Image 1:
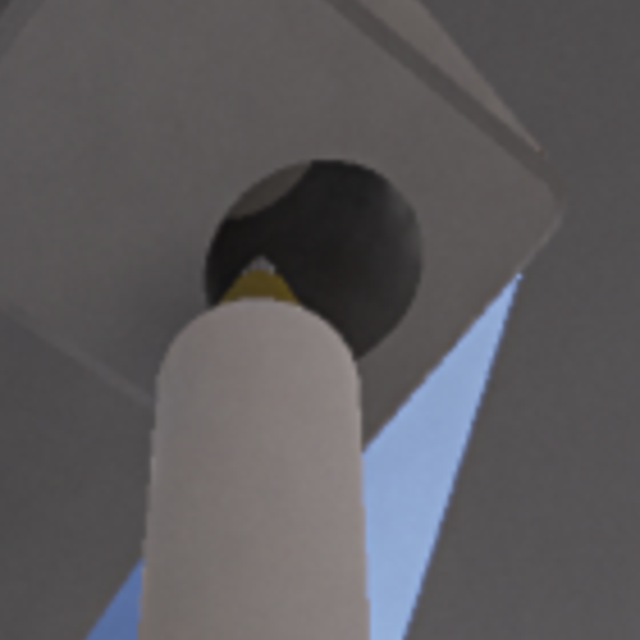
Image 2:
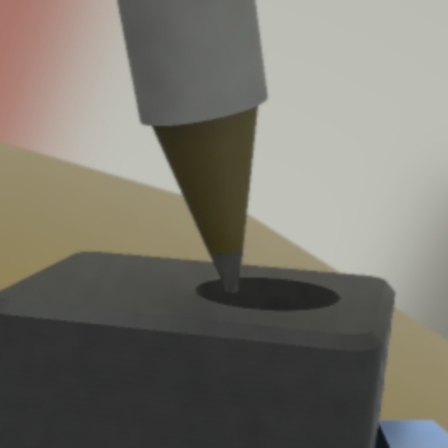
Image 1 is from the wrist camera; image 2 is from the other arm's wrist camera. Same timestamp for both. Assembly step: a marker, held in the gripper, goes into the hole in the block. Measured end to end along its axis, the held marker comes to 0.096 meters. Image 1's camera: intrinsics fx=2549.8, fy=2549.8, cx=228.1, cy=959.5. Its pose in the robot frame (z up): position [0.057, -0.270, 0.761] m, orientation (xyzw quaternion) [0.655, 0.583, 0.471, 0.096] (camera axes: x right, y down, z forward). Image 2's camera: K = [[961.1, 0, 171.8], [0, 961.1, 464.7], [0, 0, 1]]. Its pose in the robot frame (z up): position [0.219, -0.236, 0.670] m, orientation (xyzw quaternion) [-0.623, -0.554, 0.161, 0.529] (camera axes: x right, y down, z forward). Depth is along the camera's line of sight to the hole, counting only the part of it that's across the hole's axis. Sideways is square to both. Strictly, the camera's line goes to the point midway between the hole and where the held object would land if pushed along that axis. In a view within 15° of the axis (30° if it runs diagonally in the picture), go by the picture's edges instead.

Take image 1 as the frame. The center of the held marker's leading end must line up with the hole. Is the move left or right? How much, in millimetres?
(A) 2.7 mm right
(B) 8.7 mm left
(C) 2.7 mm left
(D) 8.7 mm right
A
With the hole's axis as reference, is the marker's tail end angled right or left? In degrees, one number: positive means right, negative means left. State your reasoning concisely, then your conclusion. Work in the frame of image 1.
Leading end at [260, 266]
30 mm back along its center line: [256, 514]
If it were straight, that would be at [394, 509]
The difference has a component of 122.2 px left
At about 19.54 px/mm, that's 122.2 / 19.54 = 6.3 mm
Its tail end leans asin(6.3 / 30) = 12° that way, so its leading end points right
Answer: -12
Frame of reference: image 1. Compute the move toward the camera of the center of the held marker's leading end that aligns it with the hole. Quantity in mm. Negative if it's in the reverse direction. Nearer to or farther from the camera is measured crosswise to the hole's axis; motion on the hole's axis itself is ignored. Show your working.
Image 1: leading end at [260, 266], hole at [314, 269]
Image 2: leading end at [232, 290], hole at [267, 292]
Let g be the gap along the axis, d the offset away from image 1's camera, and s the offset to the right in image 1
s ≈ -2.7 mm
In image 1 it looks -1.9 mm out along the axis: 0.47 g + 0.88 d + 0.02 s = -1.9
In image 2 it looks 0.0 mm out along the axis: 0.98 g - 0.11 d + 0.19 s = 0.0
Solving: g = 0.3 mm, d = -2.2 mm
Answer: -2.2
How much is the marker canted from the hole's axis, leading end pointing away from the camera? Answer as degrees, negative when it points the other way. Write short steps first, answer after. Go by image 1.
Leading end at [260, 266]
30 mm back along its center line: [256, 514]
If it were straight, that would be at [394, 509]
The difference has a component of 57.1 px toward the camera
At about 16.43 px/mm, that's 57.1 / 16.43 = 3.5 mm
Its tail end leans asin(3.5 / 30) = 7° that way, so its leading end points away from the camera
Answer: 7
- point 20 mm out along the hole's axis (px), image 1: [404, 421]
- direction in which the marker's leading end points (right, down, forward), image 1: [0.02, -0.64, 0.77]
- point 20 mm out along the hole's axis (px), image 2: [284, 66]
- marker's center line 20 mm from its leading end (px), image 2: [196, 67]
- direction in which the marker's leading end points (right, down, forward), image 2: [0.18, 0.86, 0.48]
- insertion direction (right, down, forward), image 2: [-0.04, 0.92, 0.39]
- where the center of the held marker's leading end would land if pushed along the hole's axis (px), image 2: [232, 293]
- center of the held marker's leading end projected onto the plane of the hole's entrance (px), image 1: [259, 264]
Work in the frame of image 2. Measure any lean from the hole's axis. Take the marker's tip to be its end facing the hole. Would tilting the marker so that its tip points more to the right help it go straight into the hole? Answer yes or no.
no
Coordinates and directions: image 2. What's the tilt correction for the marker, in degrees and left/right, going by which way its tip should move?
12° left
